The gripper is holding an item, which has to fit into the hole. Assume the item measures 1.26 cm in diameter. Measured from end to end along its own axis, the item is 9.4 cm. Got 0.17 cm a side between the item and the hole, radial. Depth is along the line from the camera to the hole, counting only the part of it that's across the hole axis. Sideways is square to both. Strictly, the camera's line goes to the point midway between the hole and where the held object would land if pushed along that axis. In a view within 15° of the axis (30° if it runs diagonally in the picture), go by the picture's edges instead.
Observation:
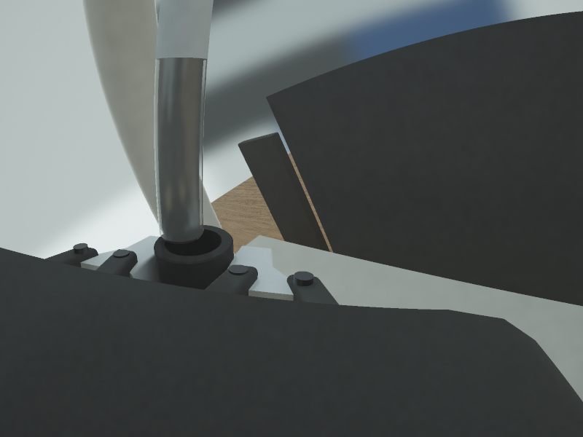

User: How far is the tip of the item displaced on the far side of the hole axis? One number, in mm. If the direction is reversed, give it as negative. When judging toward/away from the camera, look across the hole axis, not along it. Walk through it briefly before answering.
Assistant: Tip at (181, 234), hole at (193, 241)
Gap along the axis ≈ 0.9 mm
Pushed straight in, it lands at (182, 237)
Its miss has a component of 5.4 px farther from the camera
Scale that way ≈ 1.63 px/mm
Offset = 5.4 / 1.63 = 3.3 mm
Answer: 3.3
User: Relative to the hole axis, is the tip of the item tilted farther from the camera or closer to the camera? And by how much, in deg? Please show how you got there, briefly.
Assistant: If it were straight, the item would be seen about 64° from end-on
It's seen about 62° from end-on
Its back end leans 64 - 62 = 2° closer to the camera, so its tip points farther from the camera
Answer: 2° farther
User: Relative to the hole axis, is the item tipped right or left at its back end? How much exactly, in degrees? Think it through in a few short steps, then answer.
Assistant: Tip at (181, 234)
50 mm back along its center line: (182, 46)
If it were straight, that would be at (173, 47)
The difference has a component of 9.1 px right
At about 4.1 px/mm, that's 9.1 / 4.1 = 2.2 mm
Its back end leans asin(2.2 / 50) = 3° that way, so its tip points left
Answer: 3° right
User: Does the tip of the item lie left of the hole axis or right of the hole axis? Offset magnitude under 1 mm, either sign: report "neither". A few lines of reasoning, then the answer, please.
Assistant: Tip at (181, 234), hole at (193, 241)
Gap along the axis ≈ 0.9 mm
Pushed straight in, it lands at (182, 237)
Its miss has a component of 10.6 px left
Scale that way ≈ 3.53 px/mm
Offset = 10.6 / 3.53 = 3.0 mm
Answer: Left
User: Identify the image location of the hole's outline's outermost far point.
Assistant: (191, 229)
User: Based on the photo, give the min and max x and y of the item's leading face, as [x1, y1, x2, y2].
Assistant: [162, 225, 201, 244]
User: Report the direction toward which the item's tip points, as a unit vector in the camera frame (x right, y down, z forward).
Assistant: [-0.10, 0.90, 0.42]
